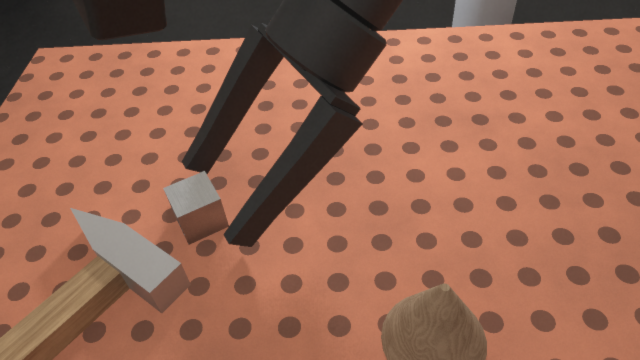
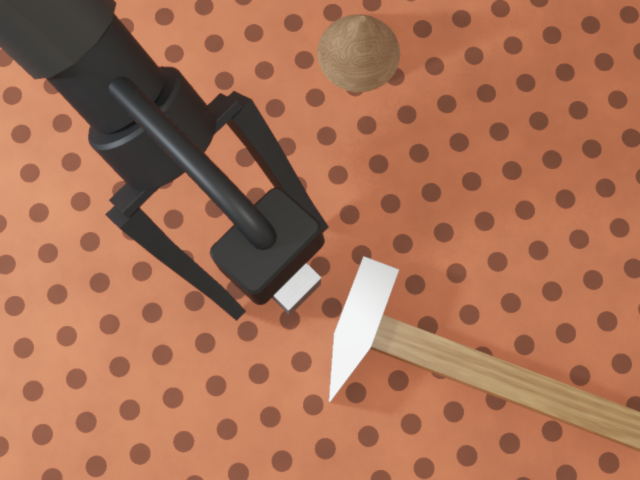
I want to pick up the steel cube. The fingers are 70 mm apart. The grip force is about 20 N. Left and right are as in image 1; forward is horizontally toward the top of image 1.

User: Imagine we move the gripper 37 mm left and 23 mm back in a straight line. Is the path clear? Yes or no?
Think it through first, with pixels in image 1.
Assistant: Path of the gripper's tip: [214, 202] to [155, 230]
Height above the table: 13 mm to 13 mm
After 32 mm, a finger hits the hammer at [182, 267].
Answer: No
